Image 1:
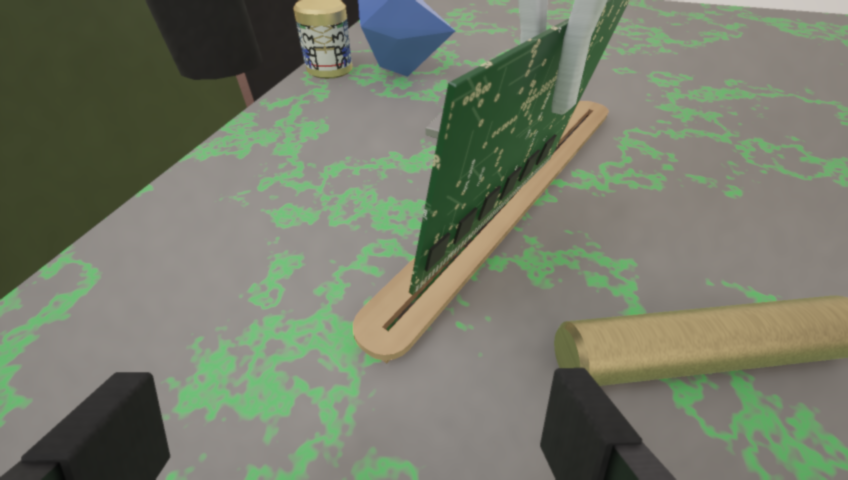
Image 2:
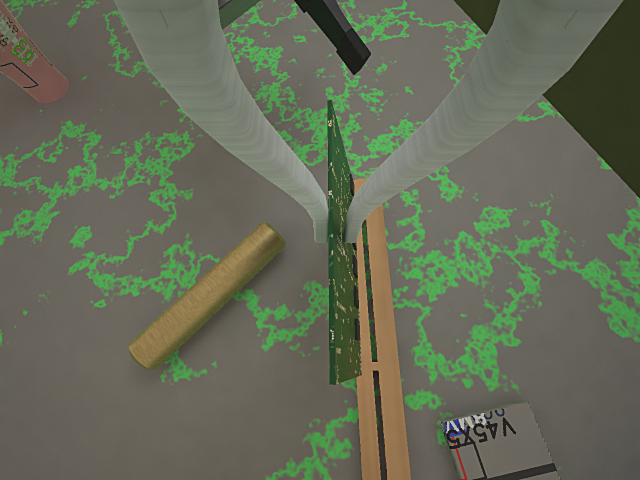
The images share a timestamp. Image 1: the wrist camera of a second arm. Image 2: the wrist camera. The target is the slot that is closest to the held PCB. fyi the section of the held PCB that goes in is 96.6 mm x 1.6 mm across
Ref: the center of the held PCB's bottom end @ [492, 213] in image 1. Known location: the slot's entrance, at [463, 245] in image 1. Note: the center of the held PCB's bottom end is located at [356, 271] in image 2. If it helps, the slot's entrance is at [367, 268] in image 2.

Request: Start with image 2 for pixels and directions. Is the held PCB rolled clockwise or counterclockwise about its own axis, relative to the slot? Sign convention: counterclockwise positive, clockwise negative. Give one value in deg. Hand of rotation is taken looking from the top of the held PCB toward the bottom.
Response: -2

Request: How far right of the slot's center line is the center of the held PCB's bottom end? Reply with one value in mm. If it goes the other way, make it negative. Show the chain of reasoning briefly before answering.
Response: Bottom at [356, 271], slot at [367, 268]
Gap along the axis ≈ 16.8 mm
Pushed straight in, it lands at [355, 279]
Its miss has a component of 12.3 px left
Scale that way ≈ 1.81 px/mm
Offset = 12.3 / 1.81 = 6.8 mm
Answer: -6.8

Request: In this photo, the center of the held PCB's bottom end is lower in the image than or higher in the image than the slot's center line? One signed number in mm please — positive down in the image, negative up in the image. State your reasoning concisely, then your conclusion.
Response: Bottom at [356, 271], slot at [367, 268]
Gap along the axis ≈ 16.8 mm
Pushed straight in, it lands at [355, 279]
Its miss has a component of 11.0 px down in the image
Scale that way ≈ 1.75 px/mm
Offset = 11.0 / 1.75 = 6.3 mm
Answer: +6.3
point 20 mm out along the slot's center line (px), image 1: [469, 208]
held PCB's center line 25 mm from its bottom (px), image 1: [514, 160]
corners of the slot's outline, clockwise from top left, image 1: [514, 187], [520, 189], [390, 329], [384, 324]
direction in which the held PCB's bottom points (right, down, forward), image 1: [-0.12, 0.62, 0.78]
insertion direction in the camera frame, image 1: [-0.01, 0.68, 0.73]
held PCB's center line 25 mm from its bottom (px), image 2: [349, 257]
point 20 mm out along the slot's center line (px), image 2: [369, 257]
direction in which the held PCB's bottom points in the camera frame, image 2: [0.22, 0.34, 0.91]
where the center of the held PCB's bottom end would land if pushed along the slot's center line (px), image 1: [486, 244]
